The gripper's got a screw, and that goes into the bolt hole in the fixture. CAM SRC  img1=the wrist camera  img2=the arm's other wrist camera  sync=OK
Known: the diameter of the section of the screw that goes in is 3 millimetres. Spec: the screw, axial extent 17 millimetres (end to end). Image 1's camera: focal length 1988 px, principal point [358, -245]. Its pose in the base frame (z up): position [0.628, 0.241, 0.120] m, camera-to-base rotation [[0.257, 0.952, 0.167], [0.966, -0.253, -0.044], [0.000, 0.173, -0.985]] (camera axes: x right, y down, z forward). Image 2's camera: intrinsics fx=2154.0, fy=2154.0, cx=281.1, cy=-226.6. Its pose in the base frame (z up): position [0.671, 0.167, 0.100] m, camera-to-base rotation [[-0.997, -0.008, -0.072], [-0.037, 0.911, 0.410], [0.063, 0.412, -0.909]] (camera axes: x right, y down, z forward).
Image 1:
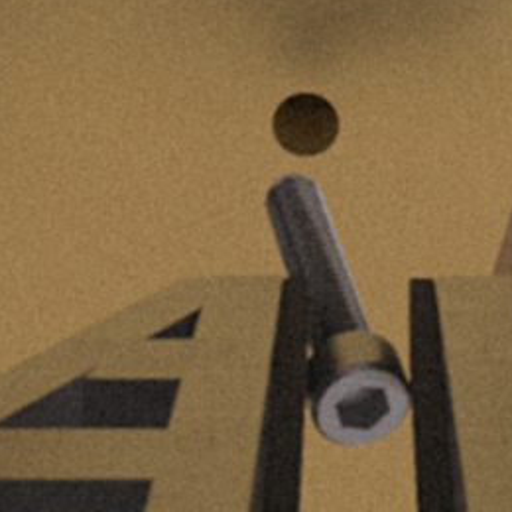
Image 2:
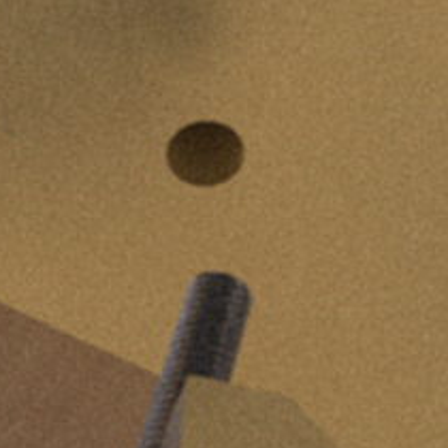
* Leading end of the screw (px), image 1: [292, 196]
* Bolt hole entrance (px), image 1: [305, 124]
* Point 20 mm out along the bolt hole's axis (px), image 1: [294, 273]
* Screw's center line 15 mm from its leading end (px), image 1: [354, 383]
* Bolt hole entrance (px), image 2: [205, 153]
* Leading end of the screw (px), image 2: [221, 292]
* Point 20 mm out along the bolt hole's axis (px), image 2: [220, 431]
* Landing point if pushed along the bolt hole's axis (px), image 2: [213, 148]
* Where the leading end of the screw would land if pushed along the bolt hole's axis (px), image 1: [298, 119]

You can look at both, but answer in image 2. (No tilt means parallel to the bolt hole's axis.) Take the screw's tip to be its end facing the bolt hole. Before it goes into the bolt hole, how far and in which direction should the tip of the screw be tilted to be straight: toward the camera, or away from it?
8.5° away from the camera

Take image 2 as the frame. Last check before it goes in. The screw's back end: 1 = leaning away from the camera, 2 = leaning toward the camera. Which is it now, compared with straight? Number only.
1

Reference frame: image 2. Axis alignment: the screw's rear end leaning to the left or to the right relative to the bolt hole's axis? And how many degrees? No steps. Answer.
Left, 15.1°

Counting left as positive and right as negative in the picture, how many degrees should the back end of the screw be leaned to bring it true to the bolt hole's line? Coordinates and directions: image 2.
-15.1°

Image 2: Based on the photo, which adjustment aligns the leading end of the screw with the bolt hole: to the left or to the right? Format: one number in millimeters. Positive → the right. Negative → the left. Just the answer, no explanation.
-0.4
